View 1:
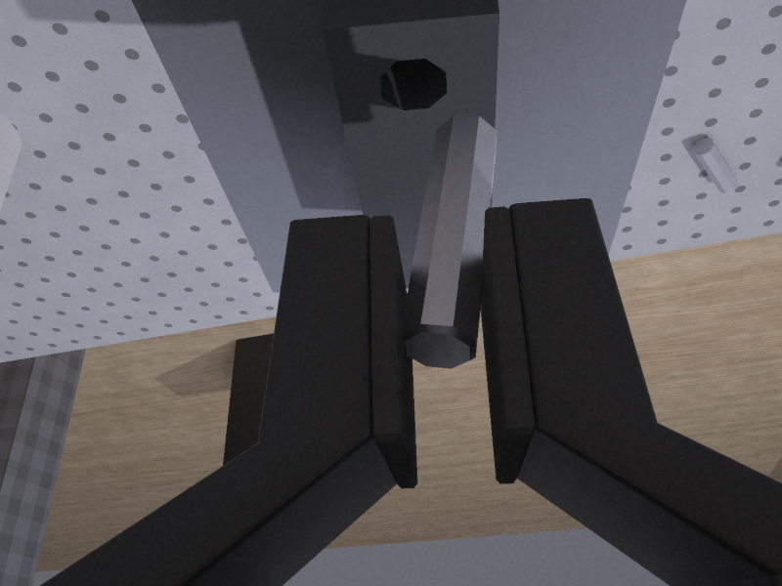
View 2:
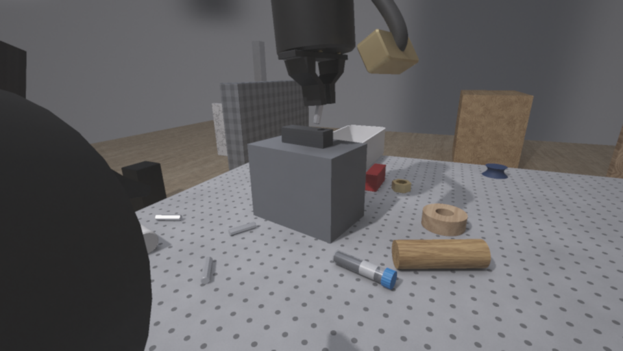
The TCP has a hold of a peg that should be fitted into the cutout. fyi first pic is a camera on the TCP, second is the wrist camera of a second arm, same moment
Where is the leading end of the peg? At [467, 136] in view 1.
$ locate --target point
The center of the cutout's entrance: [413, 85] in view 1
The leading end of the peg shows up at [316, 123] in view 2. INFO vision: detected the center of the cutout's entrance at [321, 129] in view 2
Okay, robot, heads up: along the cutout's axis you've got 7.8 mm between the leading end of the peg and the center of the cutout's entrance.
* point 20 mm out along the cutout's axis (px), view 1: [419, 209]
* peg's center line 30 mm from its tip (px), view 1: [439, 334]
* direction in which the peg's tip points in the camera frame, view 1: [0.15, -0.79, 0.59]
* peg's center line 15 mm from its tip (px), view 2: [318, 110]
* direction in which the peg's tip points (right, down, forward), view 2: [-0.18, 0.95, 0.25]
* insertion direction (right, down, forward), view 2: [0.01, 0.95, 0.32]
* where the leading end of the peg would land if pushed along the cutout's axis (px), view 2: [316, 130]
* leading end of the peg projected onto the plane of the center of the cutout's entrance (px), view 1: [462, 91]

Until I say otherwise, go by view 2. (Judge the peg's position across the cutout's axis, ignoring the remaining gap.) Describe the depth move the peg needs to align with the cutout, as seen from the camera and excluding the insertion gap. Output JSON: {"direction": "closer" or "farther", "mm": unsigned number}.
{"direction": "farther", "mm": 4.1}

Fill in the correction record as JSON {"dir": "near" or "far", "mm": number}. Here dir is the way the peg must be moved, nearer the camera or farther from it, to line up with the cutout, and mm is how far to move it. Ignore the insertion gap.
{"dir": "far", "mm": 4.1}

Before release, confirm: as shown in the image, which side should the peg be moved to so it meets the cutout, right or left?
Right

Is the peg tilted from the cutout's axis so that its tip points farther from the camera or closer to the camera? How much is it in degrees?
closer, 4°

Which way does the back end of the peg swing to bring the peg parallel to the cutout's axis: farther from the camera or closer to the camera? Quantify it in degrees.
closer, 4°

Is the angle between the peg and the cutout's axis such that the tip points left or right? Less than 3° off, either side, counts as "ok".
left

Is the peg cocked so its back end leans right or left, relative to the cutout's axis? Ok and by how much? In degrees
right, 11°

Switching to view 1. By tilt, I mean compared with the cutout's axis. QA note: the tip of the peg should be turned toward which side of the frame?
Left

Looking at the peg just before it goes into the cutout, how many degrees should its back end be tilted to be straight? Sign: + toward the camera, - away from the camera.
-7°

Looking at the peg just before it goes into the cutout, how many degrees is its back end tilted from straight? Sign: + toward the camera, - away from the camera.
+7°
